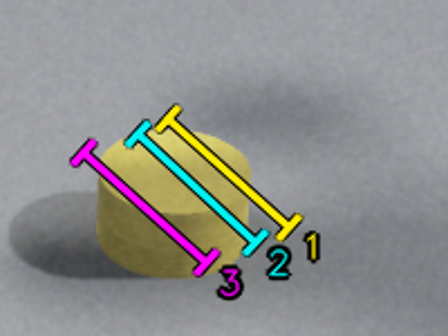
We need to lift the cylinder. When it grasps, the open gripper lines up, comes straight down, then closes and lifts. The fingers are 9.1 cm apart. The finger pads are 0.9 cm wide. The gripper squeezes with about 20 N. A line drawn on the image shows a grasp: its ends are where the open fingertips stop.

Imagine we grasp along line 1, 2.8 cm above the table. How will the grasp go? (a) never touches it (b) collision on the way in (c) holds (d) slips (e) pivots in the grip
d
